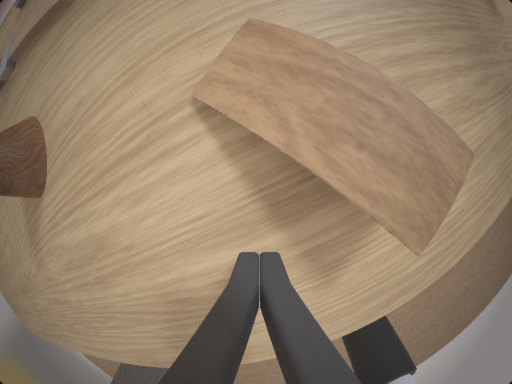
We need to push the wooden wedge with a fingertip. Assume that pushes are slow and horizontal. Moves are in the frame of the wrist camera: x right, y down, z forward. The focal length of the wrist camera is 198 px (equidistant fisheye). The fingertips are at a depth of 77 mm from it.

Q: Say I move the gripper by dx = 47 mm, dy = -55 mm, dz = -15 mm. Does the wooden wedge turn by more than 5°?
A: Yes

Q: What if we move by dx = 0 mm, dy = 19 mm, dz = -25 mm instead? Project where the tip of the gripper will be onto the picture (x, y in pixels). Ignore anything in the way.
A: (260, 342)
